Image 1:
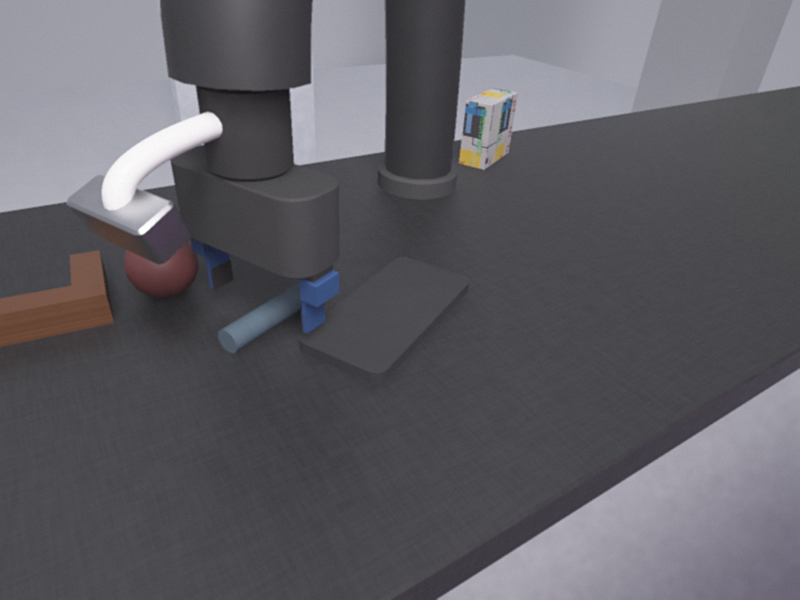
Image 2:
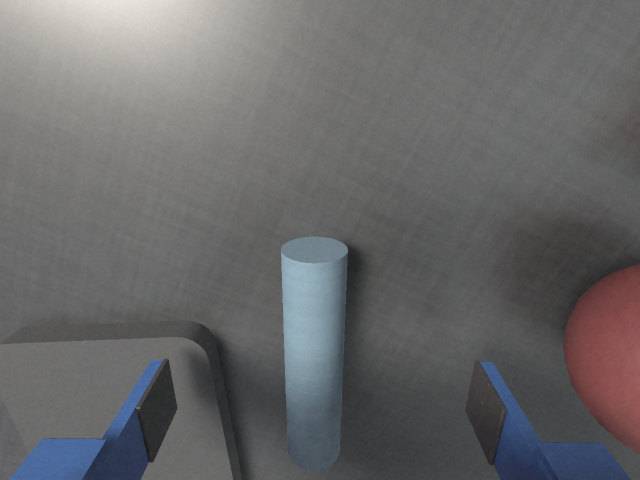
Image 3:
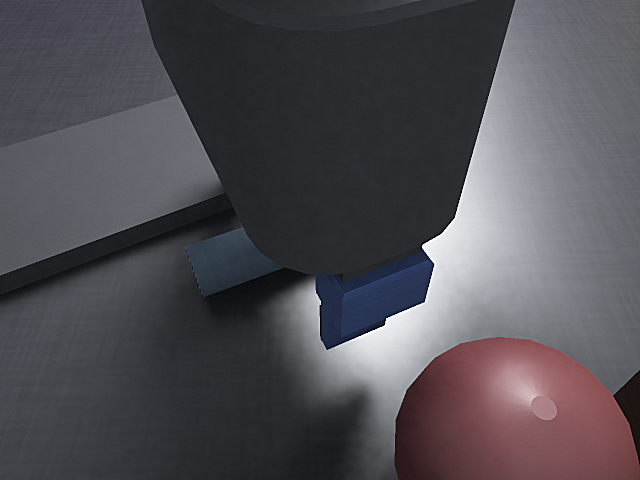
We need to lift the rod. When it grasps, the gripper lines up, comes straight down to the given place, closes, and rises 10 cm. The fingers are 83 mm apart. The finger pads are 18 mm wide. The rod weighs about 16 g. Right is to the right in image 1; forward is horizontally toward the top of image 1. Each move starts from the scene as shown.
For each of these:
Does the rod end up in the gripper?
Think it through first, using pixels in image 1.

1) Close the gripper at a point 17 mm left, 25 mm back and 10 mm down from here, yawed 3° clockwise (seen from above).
Open fingertips: (195, 312) and (277, 361)
Their height above the table: 7 mm
Way in: clear.
The fingers overlap it by 10 mm from their tips.
Width at the pads: 17 mm
Once gripped, the pads press on it head-on.
Weight: about 16 g
Center of mass: (267, 316), 29 mm horizontally from the middle of where it's gripped
The pads can hold that.
Answer: Yes.

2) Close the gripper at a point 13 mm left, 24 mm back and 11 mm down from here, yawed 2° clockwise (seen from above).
Open fingertips: (200, 315) and (284, 362)
Their height above the table: 6 mm
Way in: clear.
The fingers overlap it by 12 mm from their tips.
Width at the pads: 17 mm
Once gripped, the pads press on it head-on.
Weight: about 16 g
Center of mass: (267, 316), 25 mm horizontally from the middle of where it's gripped
The pads can hold that.
Answer: Yes.

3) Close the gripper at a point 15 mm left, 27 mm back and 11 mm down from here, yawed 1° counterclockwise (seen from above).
Open fingertips: (194, 318) and (284, 362)
Their height above the table: 6 mm
Way in: clear.
The fingers overlap it by 12 mm from their tips.
Width at the pads: 17 mm
Once gripped, the pads press on it head-on.
Weight: about 16 g
Center of mass: (267, 316), 30 mm horizontally from the middle of where it's gripped
The pads can hold that.
Answer: Yes.
